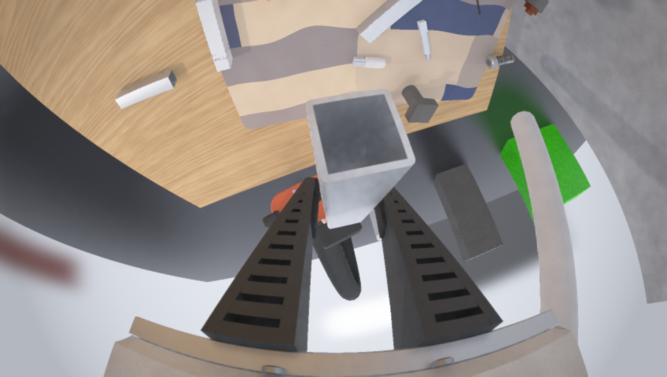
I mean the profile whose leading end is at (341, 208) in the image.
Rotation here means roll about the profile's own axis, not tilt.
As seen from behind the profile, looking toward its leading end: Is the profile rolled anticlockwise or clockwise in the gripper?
Anticlockwise
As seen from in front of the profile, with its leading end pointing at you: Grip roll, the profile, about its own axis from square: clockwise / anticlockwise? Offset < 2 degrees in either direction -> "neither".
Clockwise
